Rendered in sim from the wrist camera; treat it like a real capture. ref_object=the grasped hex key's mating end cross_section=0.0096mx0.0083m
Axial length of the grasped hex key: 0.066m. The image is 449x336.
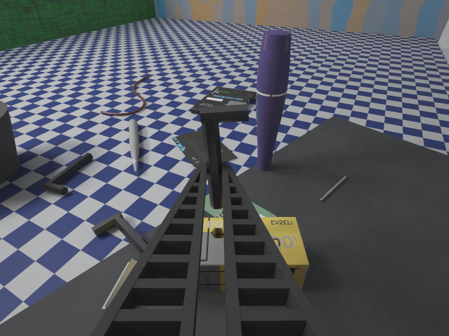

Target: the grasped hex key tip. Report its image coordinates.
(217,206)

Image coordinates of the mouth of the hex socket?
(218,232)

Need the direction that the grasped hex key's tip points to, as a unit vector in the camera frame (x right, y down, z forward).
[0.06, 0.89, 0.45]

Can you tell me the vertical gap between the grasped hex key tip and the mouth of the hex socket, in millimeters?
27.8 mm

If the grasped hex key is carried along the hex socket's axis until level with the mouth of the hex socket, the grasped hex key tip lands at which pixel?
(218,233)

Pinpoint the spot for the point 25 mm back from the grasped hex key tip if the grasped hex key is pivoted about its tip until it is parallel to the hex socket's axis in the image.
(216,176)

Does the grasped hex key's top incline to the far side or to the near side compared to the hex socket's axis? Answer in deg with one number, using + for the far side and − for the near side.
+11
